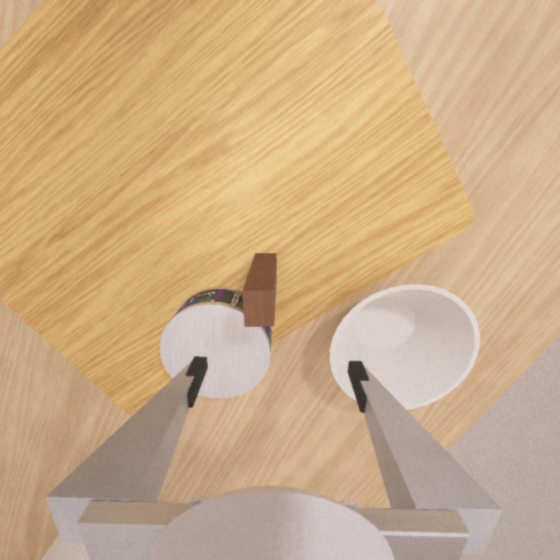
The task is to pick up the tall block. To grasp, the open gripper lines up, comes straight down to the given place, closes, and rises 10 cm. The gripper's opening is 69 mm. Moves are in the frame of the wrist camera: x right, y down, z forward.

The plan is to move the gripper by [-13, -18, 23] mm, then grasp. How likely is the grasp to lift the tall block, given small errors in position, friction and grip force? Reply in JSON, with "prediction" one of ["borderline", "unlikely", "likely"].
{"prediction": "borderline"}

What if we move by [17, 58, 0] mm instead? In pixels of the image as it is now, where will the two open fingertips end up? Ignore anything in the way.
[243, 479] and [382, 483]

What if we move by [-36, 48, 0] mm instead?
[135, 459] and [274, 463]
